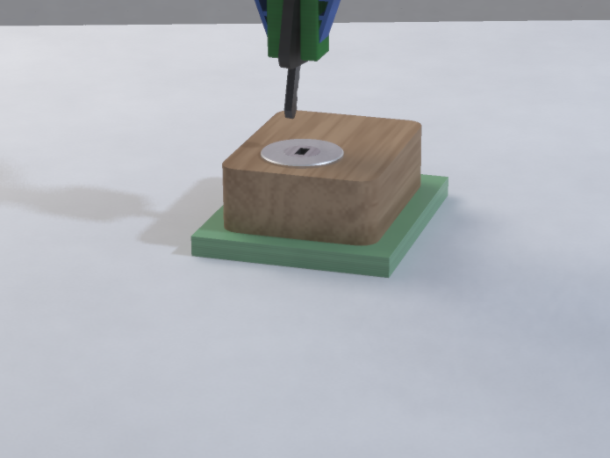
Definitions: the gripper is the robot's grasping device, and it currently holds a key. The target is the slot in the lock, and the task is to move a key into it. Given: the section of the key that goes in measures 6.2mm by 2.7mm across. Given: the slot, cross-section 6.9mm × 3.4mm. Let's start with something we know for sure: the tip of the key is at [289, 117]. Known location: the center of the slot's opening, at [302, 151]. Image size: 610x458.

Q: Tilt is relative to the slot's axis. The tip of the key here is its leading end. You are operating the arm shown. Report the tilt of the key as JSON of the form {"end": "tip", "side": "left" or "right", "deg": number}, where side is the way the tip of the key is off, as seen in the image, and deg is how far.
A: {"end": "tip", "side": "left", "deg": 5.9}

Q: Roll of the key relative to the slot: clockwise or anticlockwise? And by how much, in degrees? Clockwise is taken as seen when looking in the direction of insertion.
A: 0.0 degrees

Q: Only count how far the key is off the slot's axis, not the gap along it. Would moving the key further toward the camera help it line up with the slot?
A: Yes

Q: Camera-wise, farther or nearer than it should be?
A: Farther

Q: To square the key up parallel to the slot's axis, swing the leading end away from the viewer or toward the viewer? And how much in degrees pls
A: Away, 5.3 degrees

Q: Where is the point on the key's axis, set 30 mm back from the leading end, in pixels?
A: [298, 28]

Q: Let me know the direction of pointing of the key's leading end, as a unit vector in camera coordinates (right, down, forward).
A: [-0.11, 0.96, 0.27]

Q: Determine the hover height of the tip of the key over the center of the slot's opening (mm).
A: 9.7 mm

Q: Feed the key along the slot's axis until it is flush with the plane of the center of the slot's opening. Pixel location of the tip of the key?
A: [290, 145]

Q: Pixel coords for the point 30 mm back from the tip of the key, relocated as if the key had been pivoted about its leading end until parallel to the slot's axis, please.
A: [288, 30]
